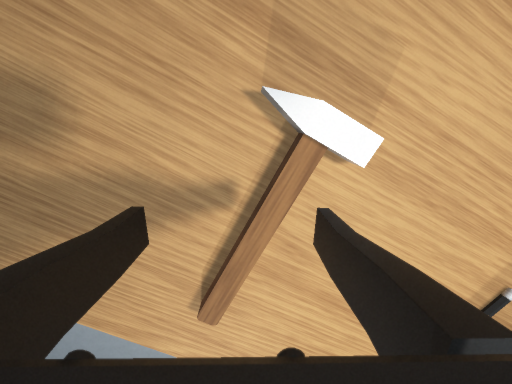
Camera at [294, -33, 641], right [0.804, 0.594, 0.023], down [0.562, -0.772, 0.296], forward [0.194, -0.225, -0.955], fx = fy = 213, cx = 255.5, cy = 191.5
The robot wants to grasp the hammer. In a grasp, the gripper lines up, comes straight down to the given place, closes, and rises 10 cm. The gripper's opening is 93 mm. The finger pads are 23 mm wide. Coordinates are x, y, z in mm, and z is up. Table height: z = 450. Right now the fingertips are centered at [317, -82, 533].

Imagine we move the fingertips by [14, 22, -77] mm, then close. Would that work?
Yes

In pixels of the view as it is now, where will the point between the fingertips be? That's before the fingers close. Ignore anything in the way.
[265, 177]

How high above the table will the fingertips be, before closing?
7 mm
